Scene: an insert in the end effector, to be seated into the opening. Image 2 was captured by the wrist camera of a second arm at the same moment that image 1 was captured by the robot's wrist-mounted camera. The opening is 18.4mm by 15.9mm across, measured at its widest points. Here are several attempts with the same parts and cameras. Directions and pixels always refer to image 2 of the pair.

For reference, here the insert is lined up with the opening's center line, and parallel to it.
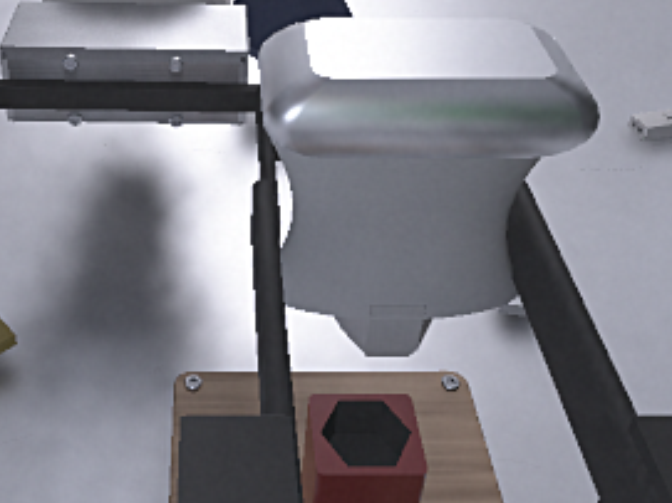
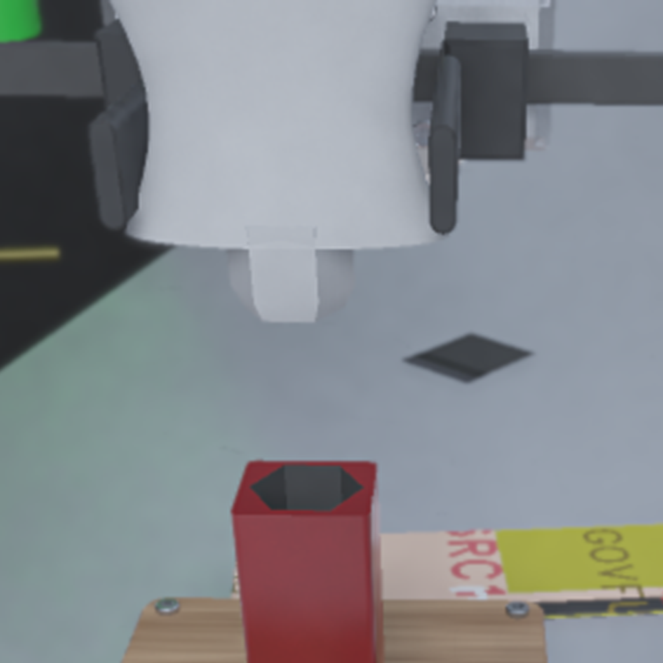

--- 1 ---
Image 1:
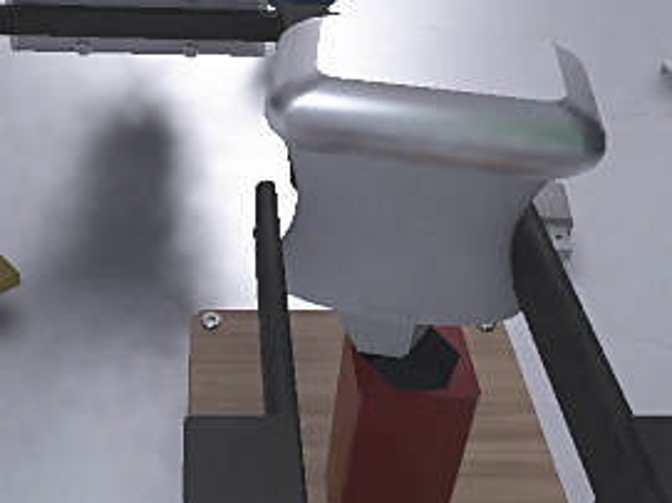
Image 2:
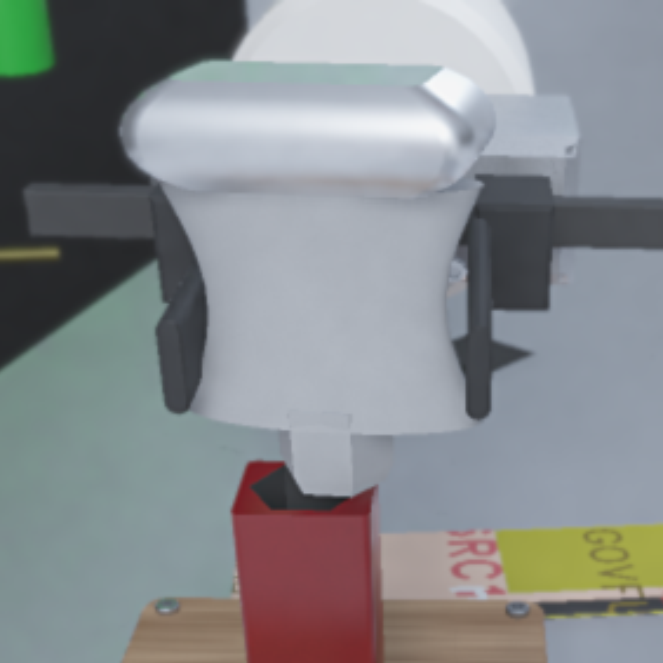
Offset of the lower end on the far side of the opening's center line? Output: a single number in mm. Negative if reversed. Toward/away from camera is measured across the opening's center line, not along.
-4
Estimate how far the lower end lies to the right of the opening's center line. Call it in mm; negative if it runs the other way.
5
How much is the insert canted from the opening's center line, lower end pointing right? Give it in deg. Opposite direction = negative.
1
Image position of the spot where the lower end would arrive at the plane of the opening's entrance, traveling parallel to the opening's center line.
[339, 497]
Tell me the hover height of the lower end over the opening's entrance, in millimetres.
3

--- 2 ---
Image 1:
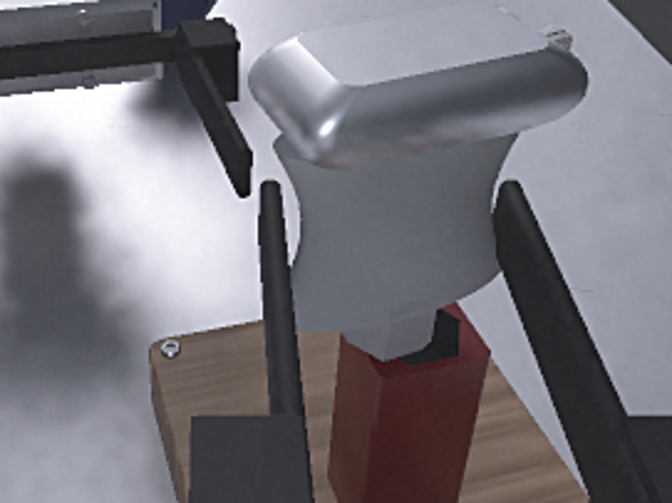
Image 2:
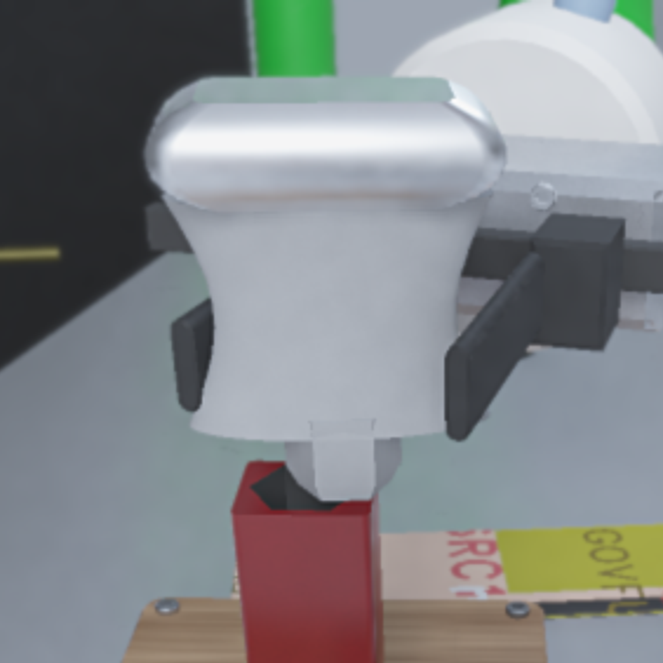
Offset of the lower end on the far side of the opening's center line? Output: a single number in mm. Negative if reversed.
-1
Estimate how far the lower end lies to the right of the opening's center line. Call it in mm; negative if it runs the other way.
6
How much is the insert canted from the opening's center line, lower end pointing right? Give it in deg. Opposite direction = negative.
0
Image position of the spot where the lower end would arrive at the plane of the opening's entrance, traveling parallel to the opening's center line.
[345, 487]
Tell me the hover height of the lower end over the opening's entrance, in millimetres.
1

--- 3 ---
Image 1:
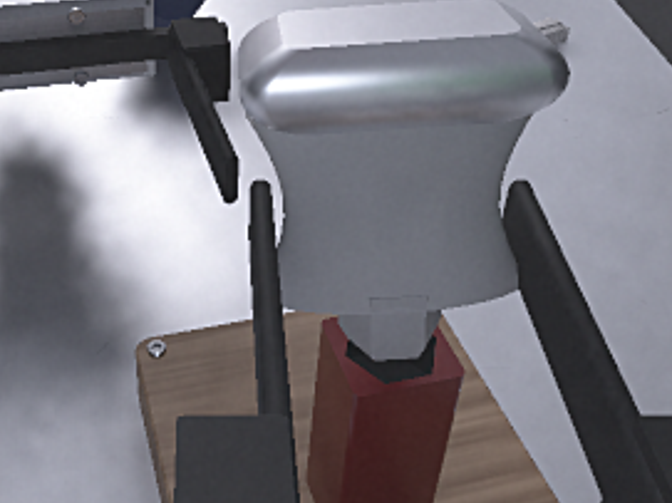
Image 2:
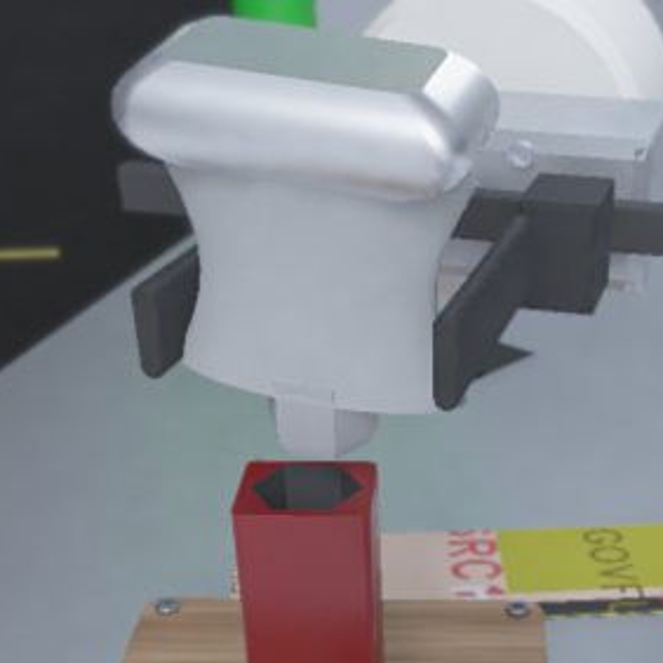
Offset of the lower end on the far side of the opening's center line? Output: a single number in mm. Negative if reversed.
3
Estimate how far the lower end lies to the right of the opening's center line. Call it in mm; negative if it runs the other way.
3
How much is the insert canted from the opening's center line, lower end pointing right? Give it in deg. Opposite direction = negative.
-1
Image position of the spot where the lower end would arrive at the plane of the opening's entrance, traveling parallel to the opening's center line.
[326, 476]
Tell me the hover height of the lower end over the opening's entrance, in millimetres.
8

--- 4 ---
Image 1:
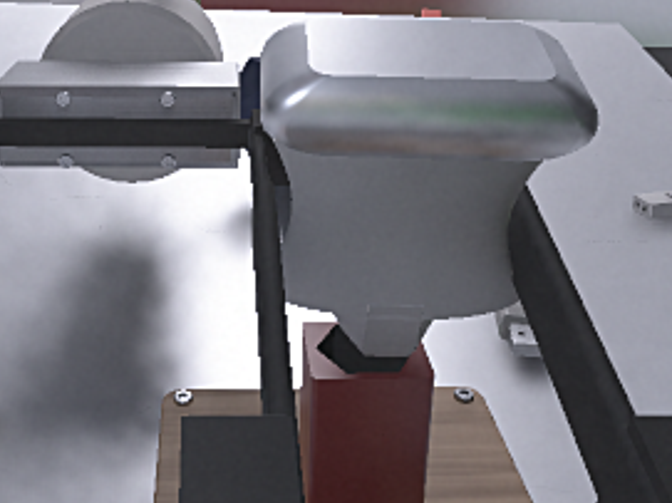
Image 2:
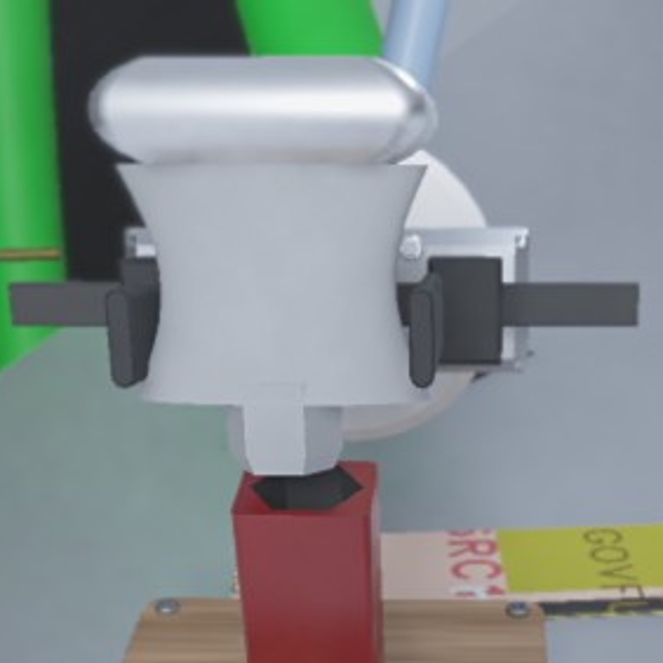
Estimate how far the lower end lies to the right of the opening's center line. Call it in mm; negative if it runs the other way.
-3
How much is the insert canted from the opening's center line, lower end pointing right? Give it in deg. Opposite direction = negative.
-2
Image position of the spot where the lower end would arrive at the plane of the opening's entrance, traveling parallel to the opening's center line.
[288, 487]
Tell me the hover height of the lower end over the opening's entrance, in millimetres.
4
